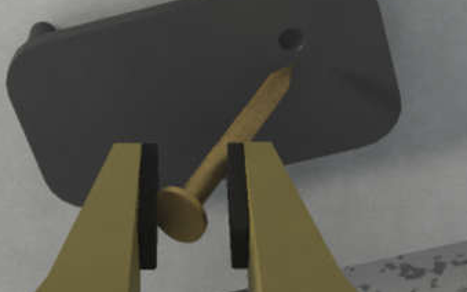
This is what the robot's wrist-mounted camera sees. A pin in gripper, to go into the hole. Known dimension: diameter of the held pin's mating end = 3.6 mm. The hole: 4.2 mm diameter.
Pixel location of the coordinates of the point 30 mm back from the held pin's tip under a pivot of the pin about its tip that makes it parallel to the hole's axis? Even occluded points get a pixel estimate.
[314, 189]
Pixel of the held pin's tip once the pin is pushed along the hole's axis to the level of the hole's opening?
[288, 51]
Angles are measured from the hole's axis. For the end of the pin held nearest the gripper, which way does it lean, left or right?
left
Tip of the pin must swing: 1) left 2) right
1
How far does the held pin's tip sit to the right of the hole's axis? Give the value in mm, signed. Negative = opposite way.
-1
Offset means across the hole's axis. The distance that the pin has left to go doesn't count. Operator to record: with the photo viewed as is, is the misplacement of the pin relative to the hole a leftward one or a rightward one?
Leftward
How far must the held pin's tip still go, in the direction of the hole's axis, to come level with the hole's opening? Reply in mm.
5 mm
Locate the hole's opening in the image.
[291, 40]
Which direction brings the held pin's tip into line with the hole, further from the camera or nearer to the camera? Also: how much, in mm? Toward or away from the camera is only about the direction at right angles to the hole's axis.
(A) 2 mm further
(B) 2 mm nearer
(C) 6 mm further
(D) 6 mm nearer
B
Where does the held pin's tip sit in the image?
[291, 66]
